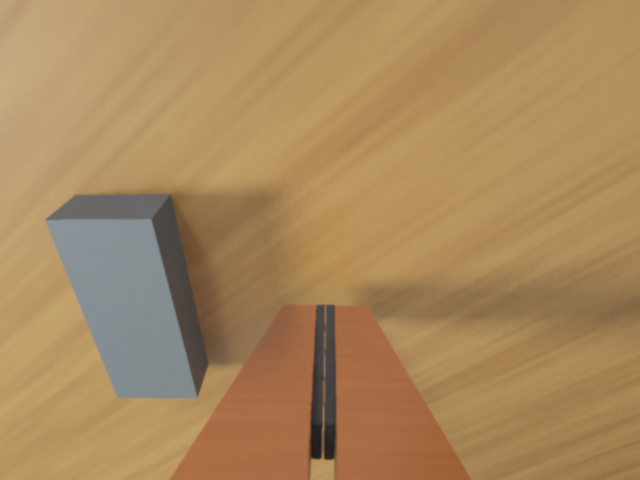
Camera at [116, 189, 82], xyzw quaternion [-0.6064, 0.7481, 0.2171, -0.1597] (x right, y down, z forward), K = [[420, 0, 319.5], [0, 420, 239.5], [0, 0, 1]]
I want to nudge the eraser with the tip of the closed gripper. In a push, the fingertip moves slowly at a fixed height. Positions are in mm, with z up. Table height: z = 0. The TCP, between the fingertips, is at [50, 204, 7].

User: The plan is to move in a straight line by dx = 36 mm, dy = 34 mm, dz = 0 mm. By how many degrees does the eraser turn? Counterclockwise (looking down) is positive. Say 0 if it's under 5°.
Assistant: 30

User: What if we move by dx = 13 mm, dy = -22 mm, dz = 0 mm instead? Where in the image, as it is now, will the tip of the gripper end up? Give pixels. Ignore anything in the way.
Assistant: [412, 263]
